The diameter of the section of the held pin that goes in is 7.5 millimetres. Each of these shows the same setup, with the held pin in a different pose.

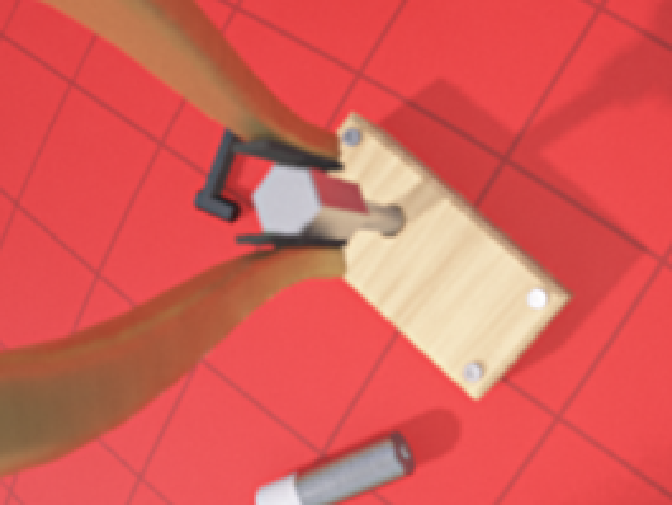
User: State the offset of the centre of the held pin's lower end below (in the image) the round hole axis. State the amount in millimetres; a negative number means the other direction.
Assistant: 0.0
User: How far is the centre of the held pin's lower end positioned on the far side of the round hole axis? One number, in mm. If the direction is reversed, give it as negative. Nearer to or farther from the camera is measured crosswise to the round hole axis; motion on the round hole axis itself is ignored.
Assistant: 0.0
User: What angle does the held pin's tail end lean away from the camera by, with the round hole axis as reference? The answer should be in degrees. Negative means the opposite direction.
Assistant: 0
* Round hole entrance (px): [390, 220]
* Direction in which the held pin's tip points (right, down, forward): [0.29, -0.08, 0.95]

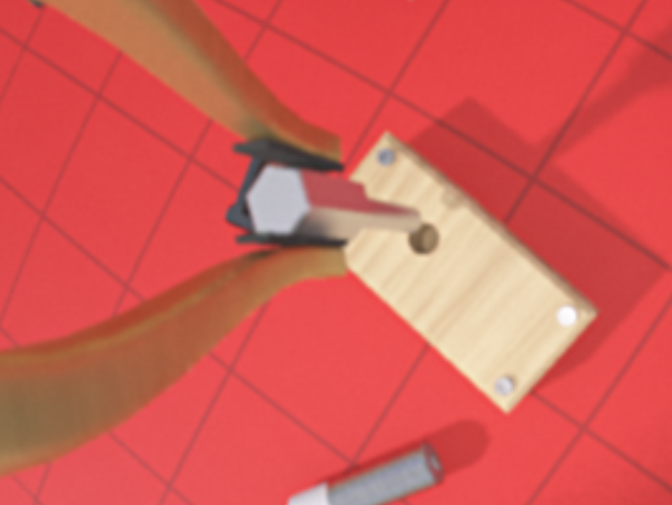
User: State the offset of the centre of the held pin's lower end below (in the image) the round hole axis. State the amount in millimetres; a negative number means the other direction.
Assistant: -4.4
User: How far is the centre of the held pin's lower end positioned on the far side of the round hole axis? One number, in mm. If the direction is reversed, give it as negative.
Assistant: 2.0
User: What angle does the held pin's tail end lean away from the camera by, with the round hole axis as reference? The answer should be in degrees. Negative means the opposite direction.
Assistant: 7
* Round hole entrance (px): [423, 238]
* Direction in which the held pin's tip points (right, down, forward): [0.41, -0.08, 0.91]

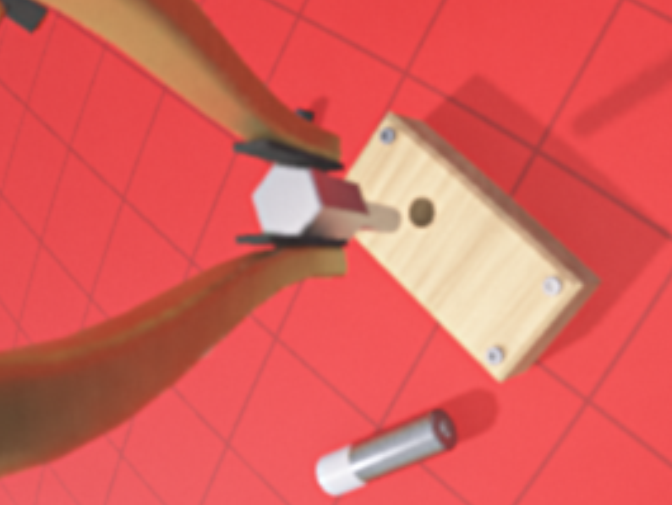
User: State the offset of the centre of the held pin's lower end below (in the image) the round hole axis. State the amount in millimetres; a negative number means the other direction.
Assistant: 2.6
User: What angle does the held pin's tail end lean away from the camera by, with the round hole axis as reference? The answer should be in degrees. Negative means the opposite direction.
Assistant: -13
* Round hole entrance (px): [421, 212]
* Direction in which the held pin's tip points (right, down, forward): [0.29, -0.08, 0.95]

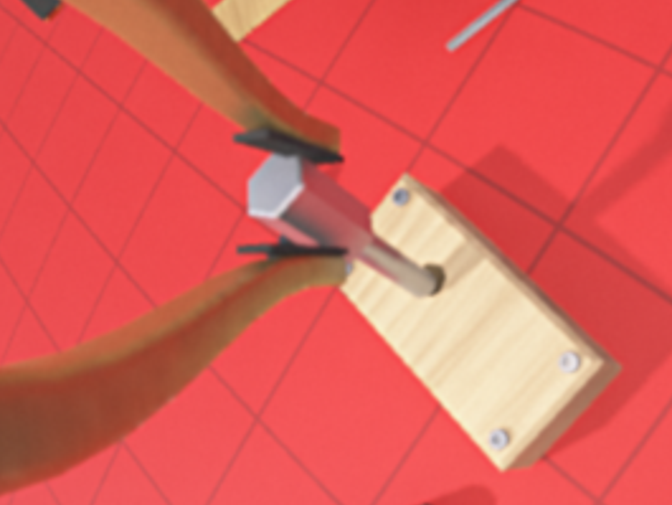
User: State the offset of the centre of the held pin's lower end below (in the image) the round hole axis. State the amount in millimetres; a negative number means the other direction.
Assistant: 2.1
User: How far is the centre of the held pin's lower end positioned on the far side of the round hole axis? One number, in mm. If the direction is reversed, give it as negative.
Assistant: -0.8
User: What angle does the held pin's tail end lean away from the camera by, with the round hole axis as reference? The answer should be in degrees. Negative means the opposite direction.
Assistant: 3
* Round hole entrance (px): [430, 279]
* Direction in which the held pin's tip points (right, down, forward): [0.49, 0.28, 0.83]

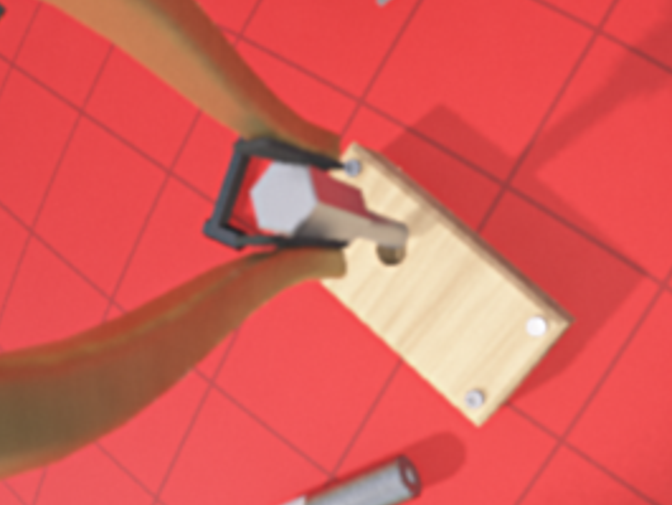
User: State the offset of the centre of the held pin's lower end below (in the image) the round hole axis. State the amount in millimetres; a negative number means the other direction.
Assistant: -4.1
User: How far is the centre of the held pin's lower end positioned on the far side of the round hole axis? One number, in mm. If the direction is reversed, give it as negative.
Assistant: -2.5
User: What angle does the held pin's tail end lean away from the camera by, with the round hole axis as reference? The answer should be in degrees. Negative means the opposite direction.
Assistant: 1
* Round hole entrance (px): [391, 249]
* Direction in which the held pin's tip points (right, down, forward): [0.34, 0.00, 0.94]

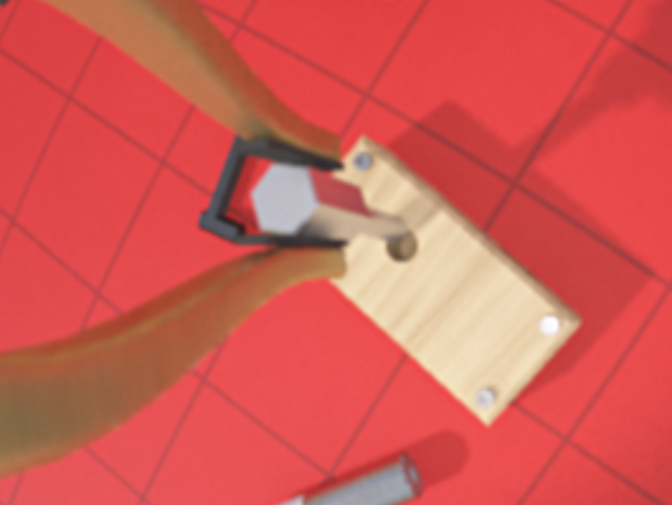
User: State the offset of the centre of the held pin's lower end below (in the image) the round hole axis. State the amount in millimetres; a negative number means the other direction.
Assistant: -4.0
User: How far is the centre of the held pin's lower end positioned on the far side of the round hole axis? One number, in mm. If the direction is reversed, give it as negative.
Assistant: 2.2
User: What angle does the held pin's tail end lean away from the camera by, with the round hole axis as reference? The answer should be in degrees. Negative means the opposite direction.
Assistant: 4
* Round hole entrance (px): [401, 245]
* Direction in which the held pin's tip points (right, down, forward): [0.33, -0.03, 0.94]

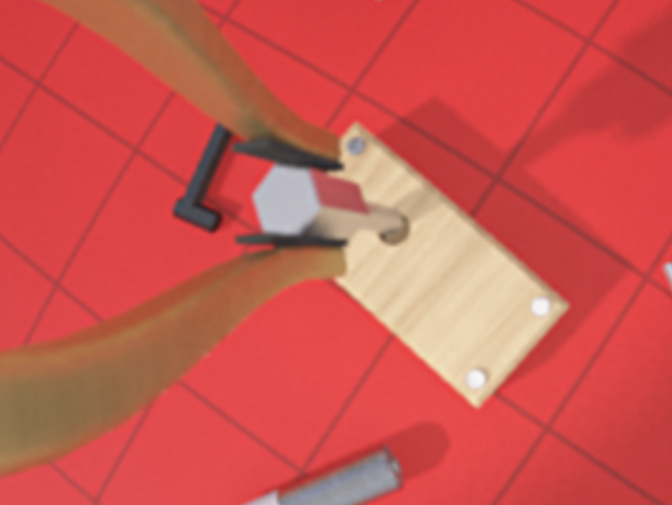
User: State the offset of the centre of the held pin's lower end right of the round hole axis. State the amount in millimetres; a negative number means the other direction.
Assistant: -0.6
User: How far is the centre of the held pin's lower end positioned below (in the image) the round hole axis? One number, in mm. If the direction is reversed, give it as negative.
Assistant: -1.9
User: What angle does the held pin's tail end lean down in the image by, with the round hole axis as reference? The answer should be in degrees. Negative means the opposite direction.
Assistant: 5
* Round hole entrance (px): [393, 228]
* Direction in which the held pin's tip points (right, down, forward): [0.29, -0.08, 0.95]

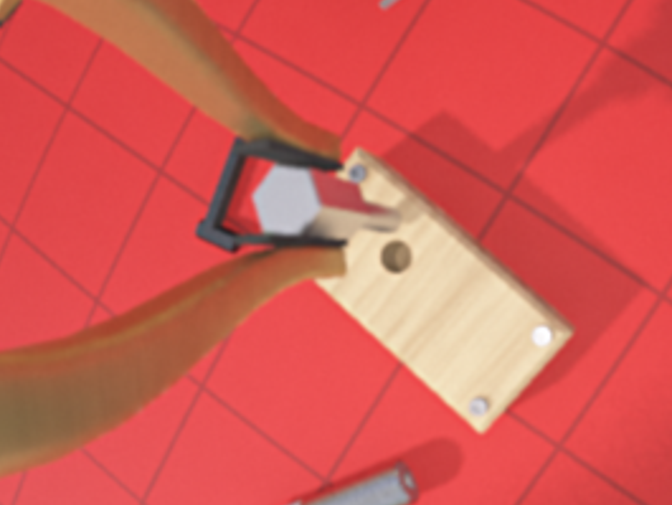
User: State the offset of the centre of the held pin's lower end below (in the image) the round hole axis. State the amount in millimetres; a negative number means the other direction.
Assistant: -9.5
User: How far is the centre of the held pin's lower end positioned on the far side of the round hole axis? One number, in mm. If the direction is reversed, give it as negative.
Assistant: 2.1
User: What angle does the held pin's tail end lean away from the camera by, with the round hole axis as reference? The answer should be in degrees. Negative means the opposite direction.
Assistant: 2
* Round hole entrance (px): [396, 256]
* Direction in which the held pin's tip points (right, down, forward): [0.29, -0.08, 0.95]
